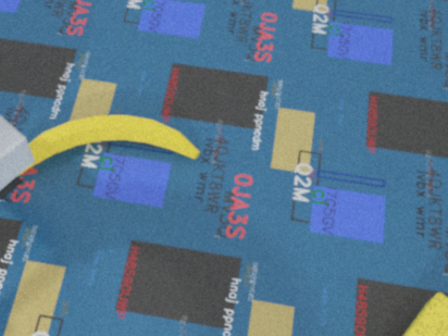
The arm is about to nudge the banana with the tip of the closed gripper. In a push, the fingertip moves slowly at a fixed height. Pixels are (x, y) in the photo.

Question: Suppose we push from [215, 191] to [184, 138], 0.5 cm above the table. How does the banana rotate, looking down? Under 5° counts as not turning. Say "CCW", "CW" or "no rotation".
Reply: CCW
